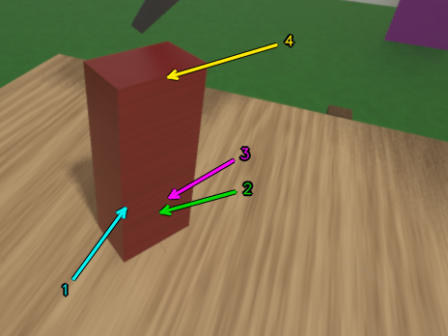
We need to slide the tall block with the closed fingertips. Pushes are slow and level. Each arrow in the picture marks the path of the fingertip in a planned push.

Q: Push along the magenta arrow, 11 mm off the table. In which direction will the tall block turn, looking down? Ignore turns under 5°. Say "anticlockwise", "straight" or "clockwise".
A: straight
